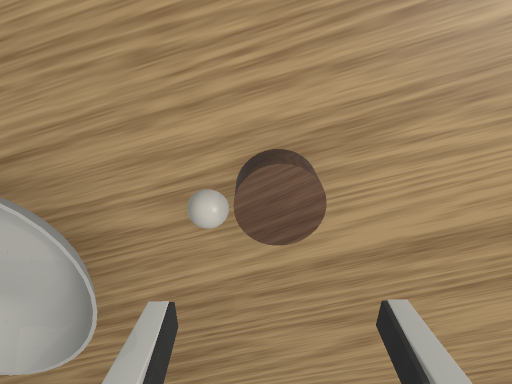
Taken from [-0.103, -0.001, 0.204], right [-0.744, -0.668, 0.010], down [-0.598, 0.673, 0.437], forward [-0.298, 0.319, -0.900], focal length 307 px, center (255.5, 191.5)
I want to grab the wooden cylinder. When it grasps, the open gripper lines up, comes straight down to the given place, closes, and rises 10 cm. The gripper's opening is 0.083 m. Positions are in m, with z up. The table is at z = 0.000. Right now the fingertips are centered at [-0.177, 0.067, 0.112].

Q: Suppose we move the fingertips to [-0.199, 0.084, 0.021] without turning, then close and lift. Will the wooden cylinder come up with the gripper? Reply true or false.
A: false

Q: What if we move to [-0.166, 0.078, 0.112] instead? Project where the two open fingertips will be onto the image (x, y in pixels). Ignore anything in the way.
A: [139, 316] and [340, 314]

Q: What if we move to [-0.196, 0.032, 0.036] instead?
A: [262, 199] and [396, 199]

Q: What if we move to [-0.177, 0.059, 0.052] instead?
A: [207, 224] and [350, 223]

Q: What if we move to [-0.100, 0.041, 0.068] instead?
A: [89, 118] and [278, 118]

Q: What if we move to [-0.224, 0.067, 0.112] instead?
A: [261, 363] and [441, 361]

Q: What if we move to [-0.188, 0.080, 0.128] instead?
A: [170, 378] and [382, 376]

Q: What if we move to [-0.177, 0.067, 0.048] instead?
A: [200, 228] and [338, 228]
